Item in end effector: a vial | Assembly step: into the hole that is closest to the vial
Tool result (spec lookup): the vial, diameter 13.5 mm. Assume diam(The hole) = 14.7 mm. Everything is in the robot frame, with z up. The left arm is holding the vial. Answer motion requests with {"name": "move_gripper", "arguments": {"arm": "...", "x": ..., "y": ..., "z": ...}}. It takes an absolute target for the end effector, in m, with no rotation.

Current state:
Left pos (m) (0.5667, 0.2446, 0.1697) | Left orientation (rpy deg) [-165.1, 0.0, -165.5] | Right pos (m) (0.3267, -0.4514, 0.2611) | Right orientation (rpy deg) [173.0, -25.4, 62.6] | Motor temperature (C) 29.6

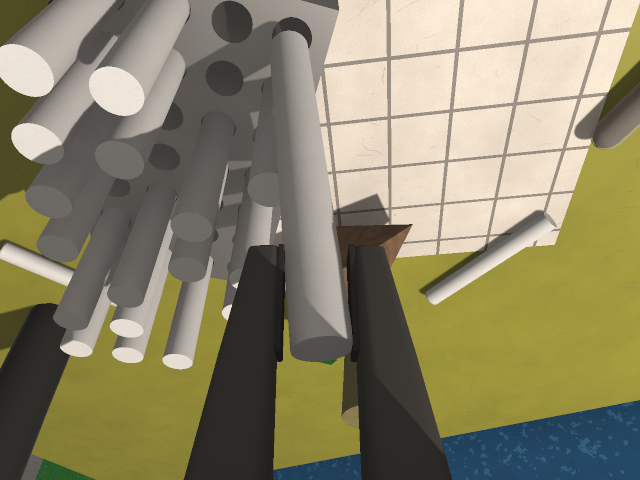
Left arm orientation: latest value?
[-165.1, 0.0, -165.5]

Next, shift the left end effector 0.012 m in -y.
{"name": "move_gripper", "arguments": {"arm": "left", "x": 0.5667, "y": 0.2326, "z": 0.1697}}
